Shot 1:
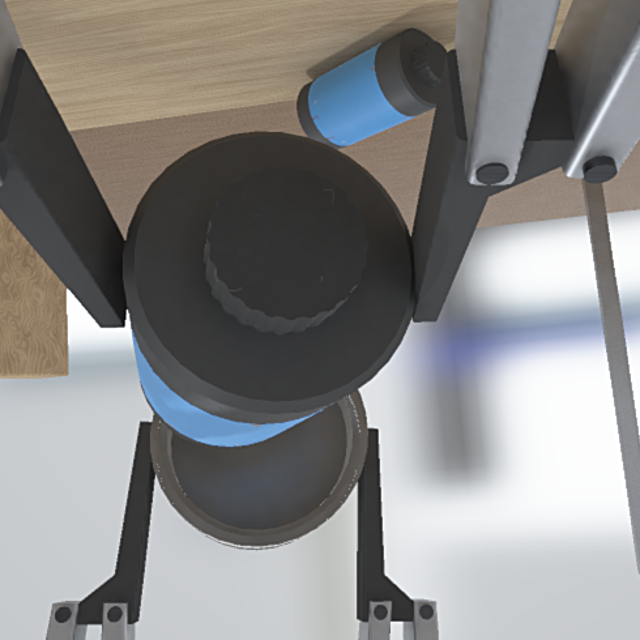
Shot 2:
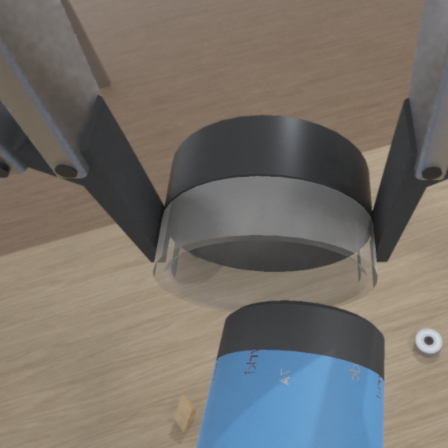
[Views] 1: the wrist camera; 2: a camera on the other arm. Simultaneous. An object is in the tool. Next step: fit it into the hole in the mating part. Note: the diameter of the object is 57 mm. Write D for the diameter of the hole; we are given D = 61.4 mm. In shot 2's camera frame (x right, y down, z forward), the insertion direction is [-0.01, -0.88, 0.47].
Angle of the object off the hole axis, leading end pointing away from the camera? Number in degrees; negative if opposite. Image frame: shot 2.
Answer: +5
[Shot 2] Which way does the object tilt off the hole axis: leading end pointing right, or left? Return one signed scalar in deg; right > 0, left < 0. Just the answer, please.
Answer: +7
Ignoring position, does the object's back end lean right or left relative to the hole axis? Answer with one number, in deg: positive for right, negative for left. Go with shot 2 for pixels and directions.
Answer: -7
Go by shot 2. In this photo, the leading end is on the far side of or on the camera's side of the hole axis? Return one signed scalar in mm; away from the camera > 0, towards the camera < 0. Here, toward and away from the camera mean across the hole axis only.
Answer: +20.3
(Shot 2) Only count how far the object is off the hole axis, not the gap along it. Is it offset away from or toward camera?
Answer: Away
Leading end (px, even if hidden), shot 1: [228, 360]
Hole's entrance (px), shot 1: [261, 431]
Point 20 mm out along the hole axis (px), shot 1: [263, 419]
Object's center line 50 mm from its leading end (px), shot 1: [245, 327]
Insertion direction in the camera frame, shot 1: [-0.15, 0.39, 0.91]
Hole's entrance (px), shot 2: [267, 283]
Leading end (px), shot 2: [304, 330]
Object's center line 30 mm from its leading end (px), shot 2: [293, 420]
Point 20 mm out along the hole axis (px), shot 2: [265, 345]
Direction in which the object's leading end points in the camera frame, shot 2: [0.10, -0.83, 0.55]
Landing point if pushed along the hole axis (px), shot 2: [304, 303]
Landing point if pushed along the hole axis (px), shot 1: [229, 368]
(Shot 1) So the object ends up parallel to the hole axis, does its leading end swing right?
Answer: Yes
